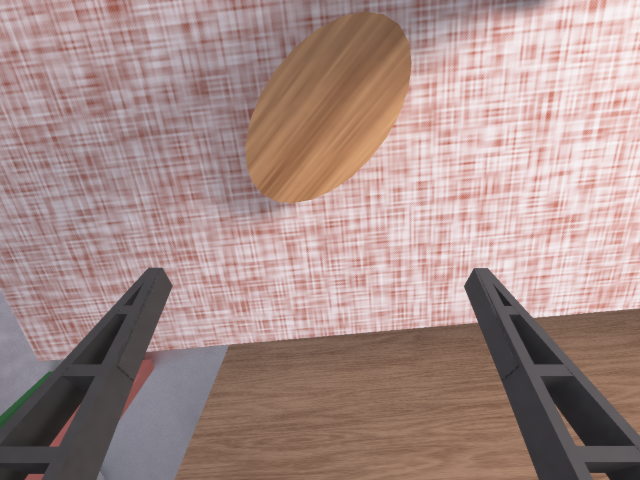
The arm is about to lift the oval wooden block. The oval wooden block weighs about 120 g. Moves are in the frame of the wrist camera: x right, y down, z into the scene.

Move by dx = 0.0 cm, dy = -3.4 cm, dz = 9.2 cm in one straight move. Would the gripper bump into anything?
No

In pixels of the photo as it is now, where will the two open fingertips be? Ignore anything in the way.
[238, 205] and [399, 206]

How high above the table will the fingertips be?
3.4 cm

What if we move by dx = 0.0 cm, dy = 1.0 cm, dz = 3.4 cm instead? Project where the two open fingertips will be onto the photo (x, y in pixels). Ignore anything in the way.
[205, 289] and [432, 290]

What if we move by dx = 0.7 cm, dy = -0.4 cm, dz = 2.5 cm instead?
[213, 261] and [456, 261]

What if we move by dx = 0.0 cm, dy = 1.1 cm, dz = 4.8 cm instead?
[215, 287] and [422, 287]

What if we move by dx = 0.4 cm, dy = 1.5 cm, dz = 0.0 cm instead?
[178, 320] and [479, 320]
